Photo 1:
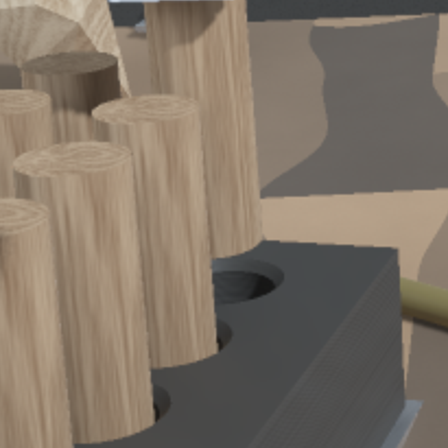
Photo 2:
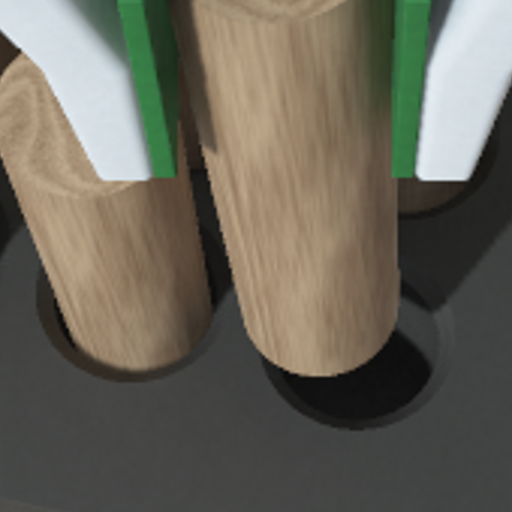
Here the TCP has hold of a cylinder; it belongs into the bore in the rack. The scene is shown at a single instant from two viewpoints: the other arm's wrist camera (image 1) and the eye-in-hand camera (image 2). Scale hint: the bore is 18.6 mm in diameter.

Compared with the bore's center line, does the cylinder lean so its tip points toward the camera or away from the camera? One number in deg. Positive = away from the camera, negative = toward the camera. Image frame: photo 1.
2
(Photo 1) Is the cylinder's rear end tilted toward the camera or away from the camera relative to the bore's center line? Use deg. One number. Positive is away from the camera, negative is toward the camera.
-2
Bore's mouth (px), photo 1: (222, 280)
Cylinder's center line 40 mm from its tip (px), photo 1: (196, 18)
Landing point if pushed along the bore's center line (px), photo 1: (218, 289)
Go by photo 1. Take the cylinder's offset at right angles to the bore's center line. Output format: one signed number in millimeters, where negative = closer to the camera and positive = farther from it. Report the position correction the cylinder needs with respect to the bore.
4.0
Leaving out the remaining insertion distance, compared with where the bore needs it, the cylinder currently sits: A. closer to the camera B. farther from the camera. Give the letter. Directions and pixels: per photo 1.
A
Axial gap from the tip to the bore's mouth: 9.4 mm
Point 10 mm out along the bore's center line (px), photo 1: (218, 228)
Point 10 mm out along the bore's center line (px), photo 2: (358, 300)
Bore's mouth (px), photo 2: (356, 336)
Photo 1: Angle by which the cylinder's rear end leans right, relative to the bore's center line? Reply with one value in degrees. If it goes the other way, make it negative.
-1
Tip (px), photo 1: (214, 239)
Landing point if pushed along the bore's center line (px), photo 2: (320, 335)
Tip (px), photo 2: (320, 302)
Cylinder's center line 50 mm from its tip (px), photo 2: (287, 44)
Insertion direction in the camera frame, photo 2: [0.00, 0.23, 0.97]
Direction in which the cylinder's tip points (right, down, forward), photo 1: [0.03, 0.95, 0.30]
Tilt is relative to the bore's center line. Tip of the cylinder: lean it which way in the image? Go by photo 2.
Left
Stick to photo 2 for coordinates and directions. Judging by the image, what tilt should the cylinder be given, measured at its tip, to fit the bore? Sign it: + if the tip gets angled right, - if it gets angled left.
-3°
